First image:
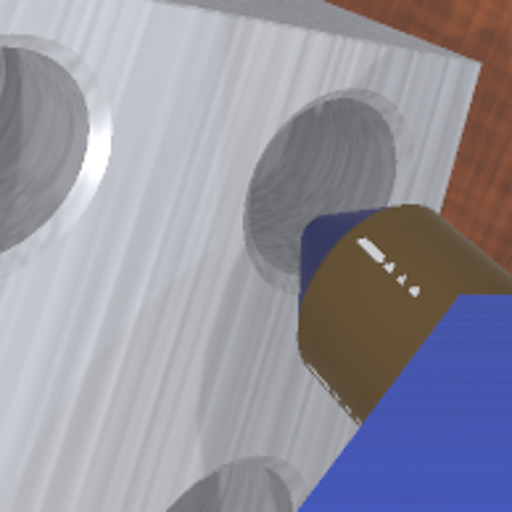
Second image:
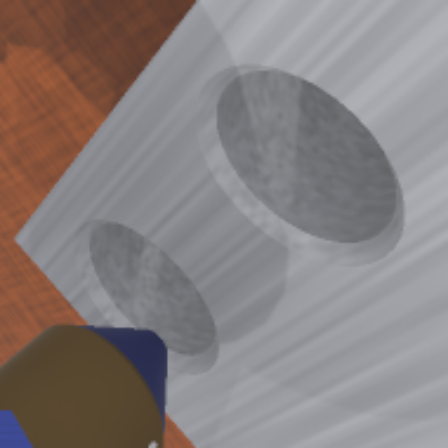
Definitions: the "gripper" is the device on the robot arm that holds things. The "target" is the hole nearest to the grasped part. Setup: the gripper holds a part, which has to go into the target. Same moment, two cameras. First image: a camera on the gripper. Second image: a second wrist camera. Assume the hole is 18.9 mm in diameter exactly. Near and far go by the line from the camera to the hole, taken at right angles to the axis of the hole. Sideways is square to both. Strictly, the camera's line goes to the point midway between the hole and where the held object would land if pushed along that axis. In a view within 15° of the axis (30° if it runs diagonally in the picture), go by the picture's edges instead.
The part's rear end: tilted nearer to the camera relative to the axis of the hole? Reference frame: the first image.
No

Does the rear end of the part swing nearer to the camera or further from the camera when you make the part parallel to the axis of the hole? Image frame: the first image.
Nearer

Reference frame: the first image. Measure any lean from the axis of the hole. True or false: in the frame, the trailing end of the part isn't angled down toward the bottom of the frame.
False

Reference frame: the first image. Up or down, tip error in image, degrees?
Up 8°

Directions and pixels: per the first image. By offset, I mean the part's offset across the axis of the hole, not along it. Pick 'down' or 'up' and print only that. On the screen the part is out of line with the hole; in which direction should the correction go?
up

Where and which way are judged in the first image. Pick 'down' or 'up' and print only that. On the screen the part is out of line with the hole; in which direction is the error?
down

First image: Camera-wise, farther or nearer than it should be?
Nearer

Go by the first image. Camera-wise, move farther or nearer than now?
Farther
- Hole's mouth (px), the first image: [334, 190]
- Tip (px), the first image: [318, 233]
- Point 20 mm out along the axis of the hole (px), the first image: [449, 259]
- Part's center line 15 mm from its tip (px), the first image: [404, 317]
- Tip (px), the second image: [152, 345]
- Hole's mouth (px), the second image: [142, 297]
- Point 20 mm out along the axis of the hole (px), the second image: [30, 414]
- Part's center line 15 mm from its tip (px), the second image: [69, 425]
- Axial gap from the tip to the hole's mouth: 4.9 mm
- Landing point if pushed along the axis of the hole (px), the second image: [178, 317]
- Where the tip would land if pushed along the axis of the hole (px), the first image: [292, 217]

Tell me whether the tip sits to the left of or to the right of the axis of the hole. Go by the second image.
Right

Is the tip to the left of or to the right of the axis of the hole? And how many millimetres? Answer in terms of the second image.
Right, 4.5 mm

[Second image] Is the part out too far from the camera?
No
